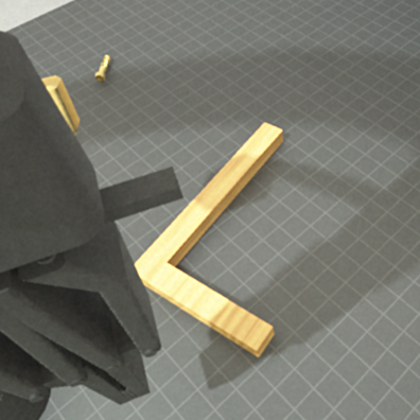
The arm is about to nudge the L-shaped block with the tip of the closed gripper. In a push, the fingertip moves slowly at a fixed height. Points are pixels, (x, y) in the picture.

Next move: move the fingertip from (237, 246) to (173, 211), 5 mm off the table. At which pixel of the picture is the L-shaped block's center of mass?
(213, 232)

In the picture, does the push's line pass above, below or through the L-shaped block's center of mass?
Through it

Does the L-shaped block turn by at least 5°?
No.
